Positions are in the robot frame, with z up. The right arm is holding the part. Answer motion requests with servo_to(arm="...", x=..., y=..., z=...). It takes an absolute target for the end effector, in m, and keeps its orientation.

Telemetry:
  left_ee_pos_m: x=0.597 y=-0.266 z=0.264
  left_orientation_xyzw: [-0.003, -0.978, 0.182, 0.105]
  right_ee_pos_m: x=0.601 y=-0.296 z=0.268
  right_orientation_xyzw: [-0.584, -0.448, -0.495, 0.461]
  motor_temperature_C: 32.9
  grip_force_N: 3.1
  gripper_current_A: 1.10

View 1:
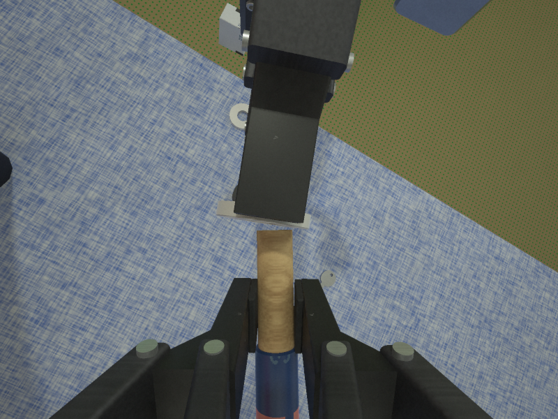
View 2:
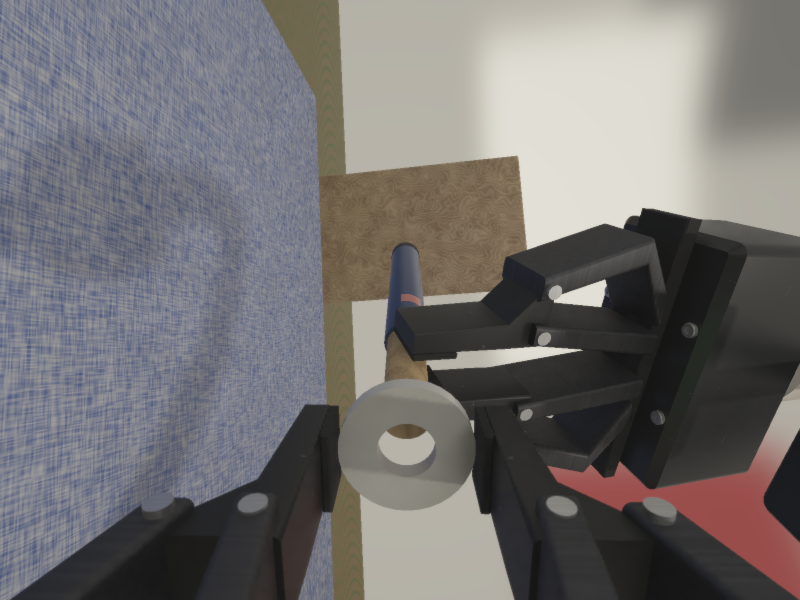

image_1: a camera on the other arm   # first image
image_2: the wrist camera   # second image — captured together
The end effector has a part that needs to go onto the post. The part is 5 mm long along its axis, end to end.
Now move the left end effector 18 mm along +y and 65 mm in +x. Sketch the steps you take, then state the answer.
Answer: Now at x=0.597 y=-0.266 z=0.264
Move by x=0.065 y=0.018 z=0.000
x: 0.597 + 0.065 = 0.662
y: -0.266 + 0.018 = -0.248
z: 0.264 + 0.000 = 0.264
=> servo_to(arm="left", x=0.662, y=-0.248, z=0.264)
